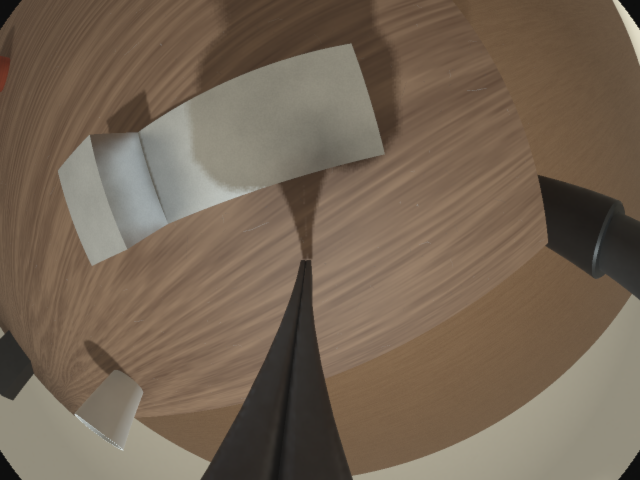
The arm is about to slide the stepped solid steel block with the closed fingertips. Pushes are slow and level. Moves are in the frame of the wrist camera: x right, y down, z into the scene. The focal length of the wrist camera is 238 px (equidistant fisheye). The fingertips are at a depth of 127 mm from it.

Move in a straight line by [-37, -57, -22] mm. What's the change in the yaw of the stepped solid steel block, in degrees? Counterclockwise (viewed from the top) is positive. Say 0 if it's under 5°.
19

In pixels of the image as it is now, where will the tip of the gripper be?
[228, 154]

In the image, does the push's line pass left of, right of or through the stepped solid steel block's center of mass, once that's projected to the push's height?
Right of it

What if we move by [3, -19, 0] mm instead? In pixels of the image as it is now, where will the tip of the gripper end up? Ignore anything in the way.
[312, 234]
